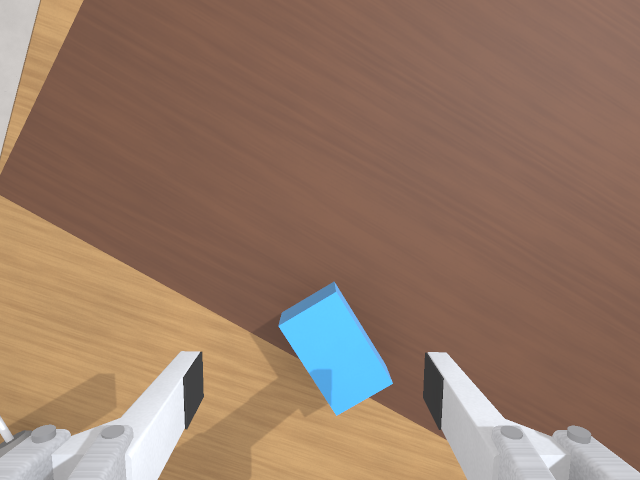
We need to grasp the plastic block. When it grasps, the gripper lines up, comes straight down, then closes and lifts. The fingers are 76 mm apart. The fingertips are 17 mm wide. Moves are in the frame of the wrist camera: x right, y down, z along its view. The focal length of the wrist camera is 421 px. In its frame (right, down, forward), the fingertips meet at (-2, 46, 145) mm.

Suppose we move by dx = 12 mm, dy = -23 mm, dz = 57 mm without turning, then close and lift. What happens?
It slips out as the fingers close.

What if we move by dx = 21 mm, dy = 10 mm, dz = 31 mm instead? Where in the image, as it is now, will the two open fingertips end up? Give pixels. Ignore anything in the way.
(273, 373) and (455, 374)

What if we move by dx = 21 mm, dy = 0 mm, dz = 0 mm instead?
(263, 374) and (483, 374)

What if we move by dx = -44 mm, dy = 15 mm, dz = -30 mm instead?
(10, 466) and (290, 467)
